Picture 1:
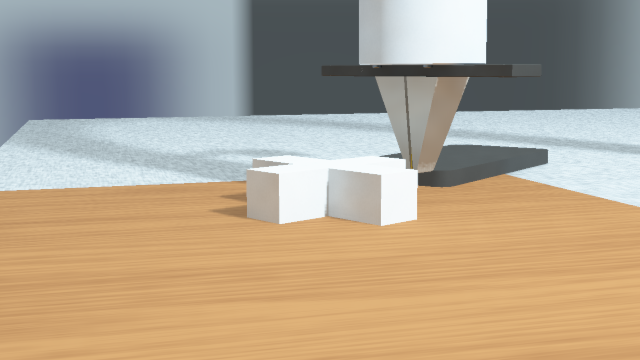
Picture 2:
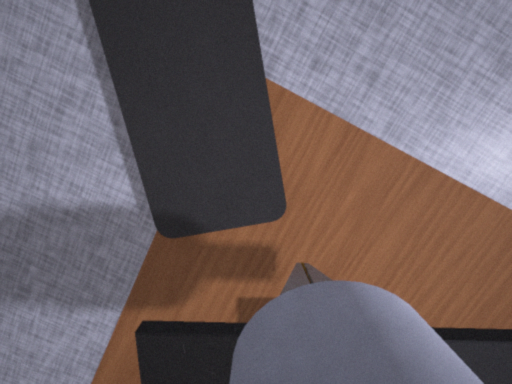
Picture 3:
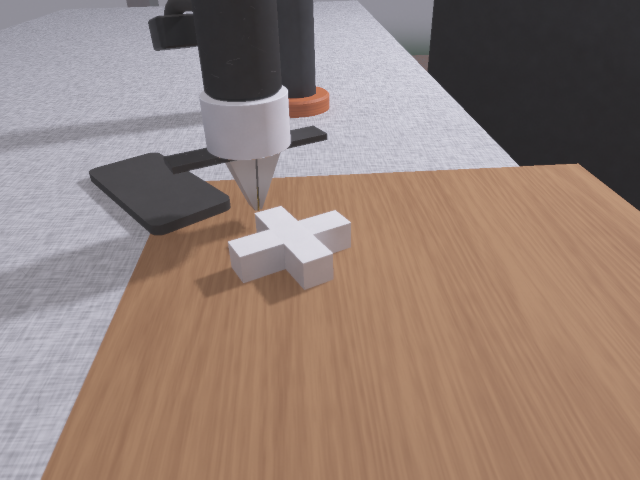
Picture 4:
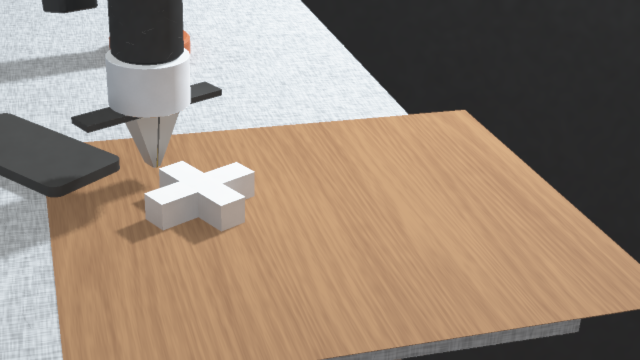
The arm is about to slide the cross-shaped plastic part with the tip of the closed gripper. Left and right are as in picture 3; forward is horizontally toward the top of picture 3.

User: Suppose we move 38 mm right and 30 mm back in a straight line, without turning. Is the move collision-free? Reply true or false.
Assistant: false
